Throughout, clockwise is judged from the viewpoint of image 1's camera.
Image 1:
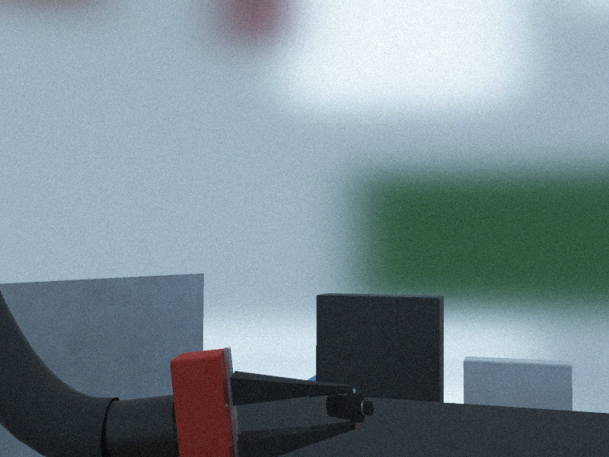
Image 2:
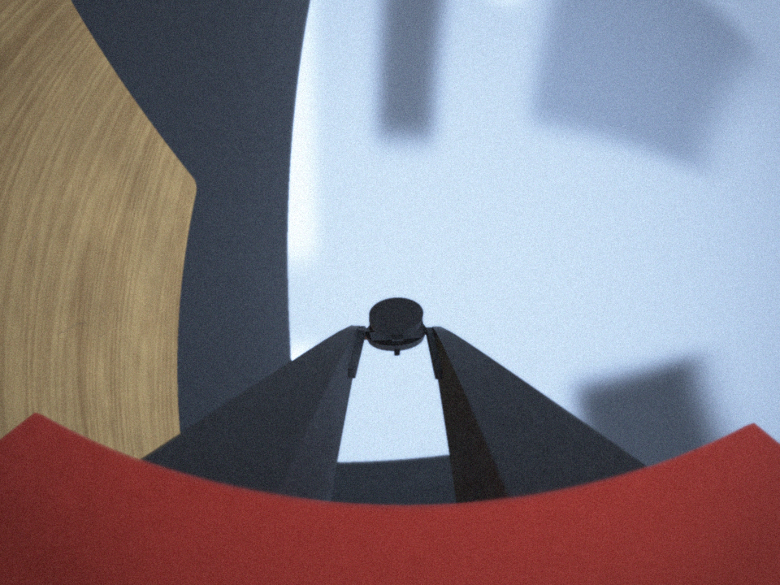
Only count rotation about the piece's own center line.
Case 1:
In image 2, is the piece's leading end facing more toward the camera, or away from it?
Away
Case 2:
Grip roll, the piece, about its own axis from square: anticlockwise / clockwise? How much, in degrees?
Clockwise, 4.5°
